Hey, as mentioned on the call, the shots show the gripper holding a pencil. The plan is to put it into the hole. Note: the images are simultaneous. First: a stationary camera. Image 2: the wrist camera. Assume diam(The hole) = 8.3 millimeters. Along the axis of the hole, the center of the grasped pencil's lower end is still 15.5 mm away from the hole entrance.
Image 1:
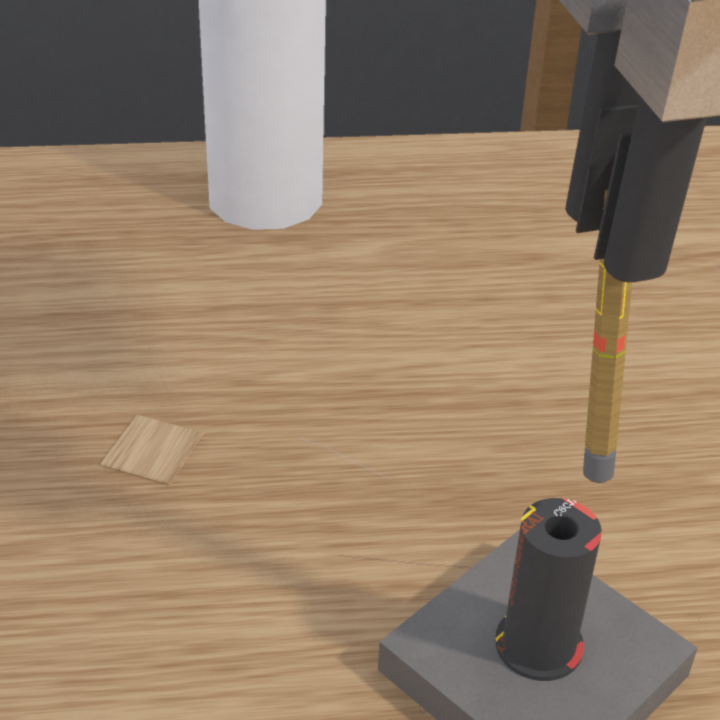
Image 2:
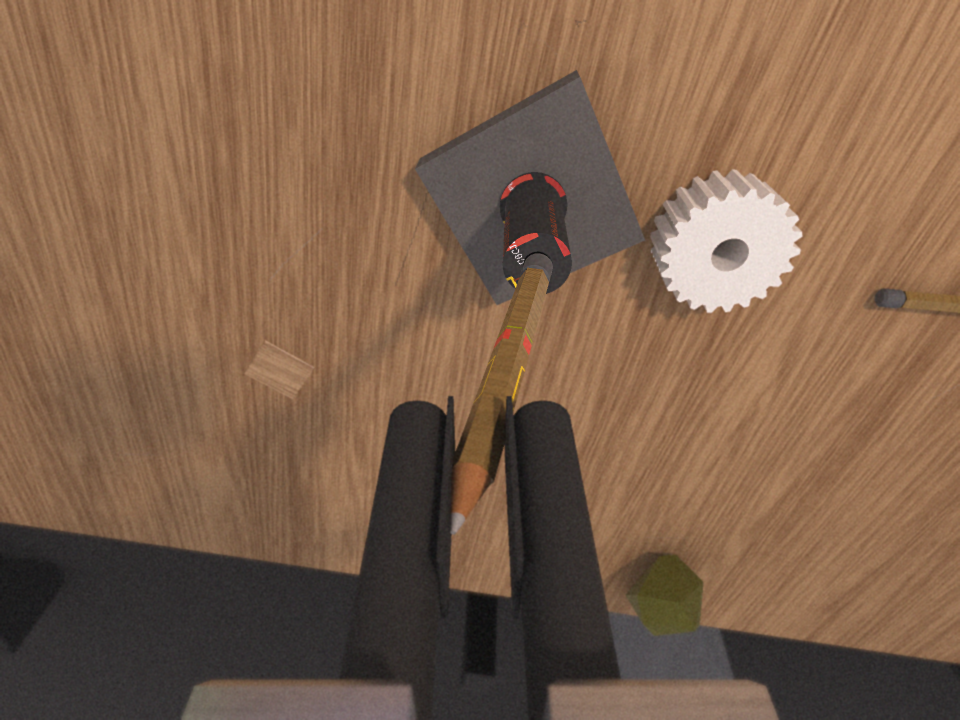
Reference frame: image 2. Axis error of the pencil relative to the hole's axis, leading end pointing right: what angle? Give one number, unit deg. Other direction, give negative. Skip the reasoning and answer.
+10
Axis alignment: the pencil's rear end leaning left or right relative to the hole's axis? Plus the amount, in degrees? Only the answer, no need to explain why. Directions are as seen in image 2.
left, 10 deg
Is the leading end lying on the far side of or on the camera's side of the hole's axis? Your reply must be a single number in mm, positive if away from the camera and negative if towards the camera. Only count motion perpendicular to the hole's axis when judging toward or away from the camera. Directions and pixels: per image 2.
-8
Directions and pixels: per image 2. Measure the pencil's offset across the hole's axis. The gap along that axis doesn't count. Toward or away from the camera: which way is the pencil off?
Toward the camera
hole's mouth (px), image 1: [561, 526]
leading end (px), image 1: [598, 476]
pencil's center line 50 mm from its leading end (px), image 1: [613, 296]
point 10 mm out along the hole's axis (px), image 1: [566, 499]
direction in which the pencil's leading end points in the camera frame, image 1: [0.02, 0.87, 0.50]
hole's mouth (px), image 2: [537, 265]
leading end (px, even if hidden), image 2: [538, 265]
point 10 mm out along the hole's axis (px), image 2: [538, 281]
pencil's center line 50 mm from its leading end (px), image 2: [502, 379]
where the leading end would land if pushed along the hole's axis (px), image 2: [537, 240]
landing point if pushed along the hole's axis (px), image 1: [589, 519]
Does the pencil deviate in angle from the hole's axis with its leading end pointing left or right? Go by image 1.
right
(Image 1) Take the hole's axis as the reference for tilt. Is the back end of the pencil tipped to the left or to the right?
left
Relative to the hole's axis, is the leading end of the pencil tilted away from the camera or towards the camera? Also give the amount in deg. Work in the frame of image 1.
towards, 8 deg
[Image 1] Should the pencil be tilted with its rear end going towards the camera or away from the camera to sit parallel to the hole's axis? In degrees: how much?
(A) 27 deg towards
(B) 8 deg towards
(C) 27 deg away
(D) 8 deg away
B
